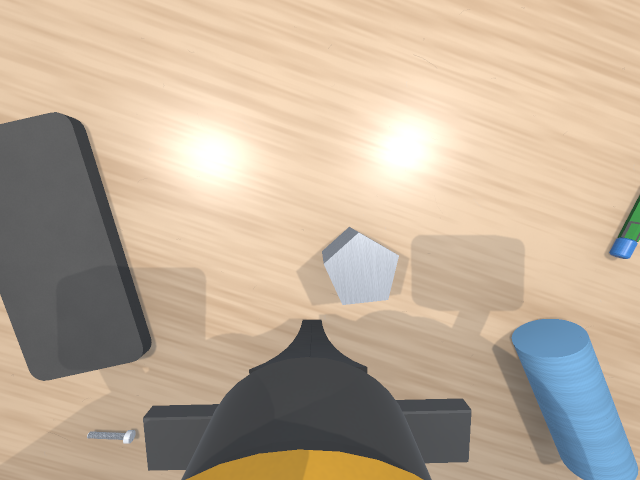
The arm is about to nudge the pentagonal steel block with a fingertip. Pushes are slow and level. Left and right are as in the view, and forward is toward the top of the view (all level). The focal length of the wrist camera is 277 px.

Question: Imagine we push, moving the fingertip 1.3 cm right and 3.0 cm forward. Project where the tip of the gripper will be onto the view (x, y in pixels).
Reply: [334, 276]

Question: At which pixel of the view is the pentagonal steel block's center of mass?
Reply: [356, 263]

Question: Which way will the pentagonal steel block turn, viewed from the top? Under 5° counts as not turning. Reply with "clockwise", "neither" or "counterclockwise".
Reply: clockwise

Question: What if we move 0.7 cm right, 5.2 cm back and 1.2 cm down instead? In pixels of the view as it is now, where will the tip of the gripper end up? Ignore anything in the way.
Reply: [323, 395]

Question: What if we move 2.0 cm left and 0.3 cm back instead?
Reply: [277, 331]

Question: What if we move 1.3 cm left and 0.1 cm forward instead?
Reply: [289, 326]

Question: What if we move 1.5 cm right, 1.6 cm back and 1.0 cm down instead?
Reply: [336, 343]
